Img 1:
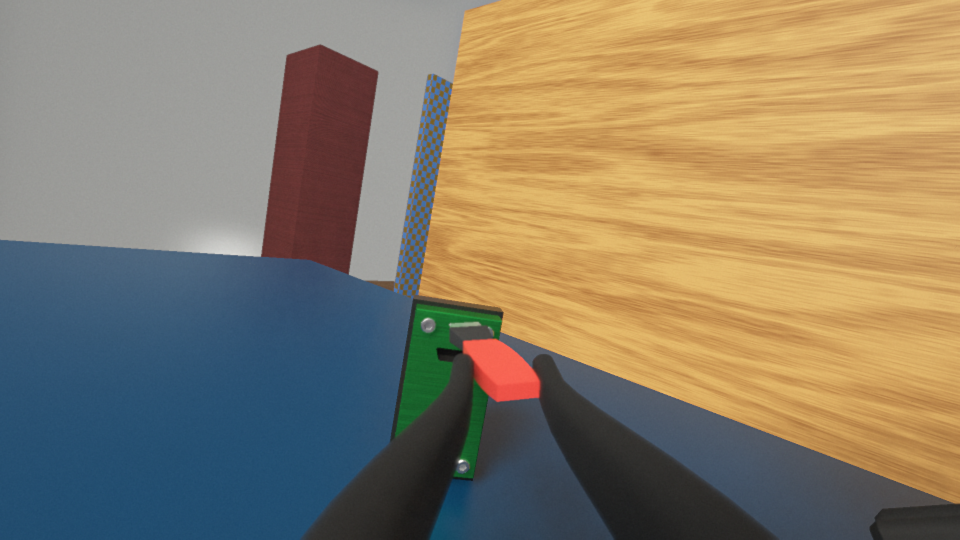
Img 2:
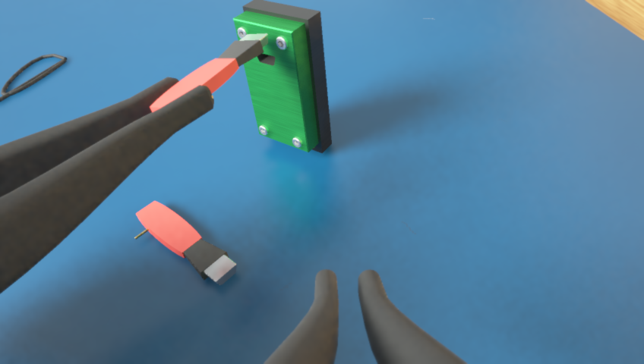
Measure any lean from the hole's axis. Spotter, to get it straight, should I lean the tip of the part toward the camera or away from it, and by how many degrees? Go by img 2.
Toward the camera, 7°

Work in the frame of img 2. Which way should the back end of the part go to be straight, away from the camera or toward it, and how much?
Away from the camera, 7 degrees.

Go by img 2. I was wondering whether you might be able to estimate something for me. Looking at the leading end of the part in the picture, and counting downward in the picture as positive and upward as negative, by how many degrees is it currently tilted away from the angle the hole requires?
-3°

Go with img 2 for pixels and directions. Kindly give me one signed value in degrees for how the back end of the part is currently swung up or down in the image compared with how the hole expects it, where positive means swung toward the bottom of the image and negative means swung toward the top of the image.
+3°

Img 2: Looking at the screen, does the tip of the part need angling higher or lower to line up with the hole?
Lower

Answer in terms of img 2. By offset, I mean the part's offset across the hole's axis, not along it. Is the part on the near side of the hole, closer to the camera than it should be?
Yes

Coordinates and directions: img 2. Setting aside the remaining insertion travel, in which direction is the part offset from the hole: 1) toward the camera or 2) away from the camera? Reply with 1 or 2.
1

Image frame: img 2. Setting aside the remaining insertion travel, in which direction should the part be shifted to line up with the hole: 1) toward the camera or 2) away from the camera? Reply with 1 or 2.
2

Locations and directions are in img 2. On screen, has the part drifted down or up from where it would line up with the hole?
Up

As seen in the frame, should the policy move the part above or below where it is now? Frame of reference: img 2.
Below

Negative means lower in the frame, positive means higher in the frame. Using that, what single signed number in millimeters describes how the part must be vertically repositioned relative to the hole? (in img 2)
-8.5 mm

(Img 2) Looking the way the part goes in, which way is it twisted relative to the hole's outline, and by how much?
Counterclockwise, 10°

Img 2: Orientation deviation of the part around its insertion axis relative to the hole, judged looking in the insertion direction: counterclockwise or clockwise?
counterclockwise
